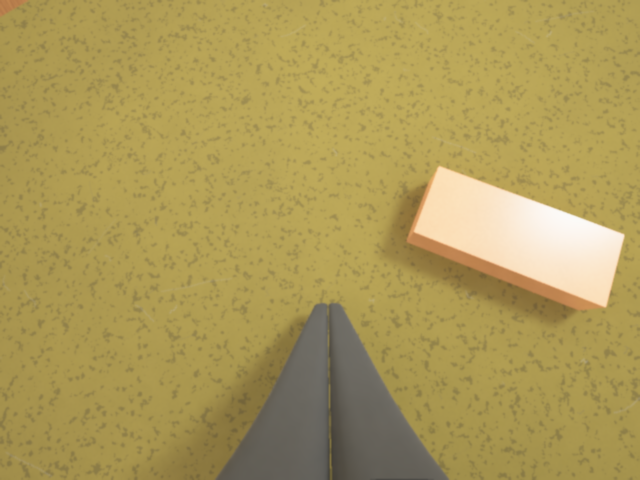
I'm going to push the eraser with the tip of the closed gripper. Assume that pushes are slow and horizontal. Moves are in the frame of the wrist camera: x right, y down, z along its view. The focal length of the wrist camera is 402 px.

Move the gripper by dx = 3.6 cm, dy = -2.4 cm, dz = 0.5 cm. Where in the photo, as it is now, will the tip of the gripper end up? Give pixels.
(452, 222)

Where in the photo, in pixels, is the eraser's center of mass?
(509, 238)

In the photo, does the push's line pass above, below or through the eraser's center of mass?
Above it

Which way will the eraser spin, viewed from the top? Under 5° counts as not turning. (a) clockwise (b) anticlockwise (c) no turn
a

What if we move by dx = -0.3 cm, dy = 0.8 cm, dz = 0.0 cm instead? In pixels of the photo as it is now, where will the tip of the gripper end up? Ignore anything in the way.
(317, 338)

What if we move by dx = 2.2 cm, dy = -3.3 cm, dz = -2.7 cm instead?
(437, 172)

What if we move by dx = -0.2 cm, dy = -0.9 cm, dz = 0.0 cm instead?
(321, 277)
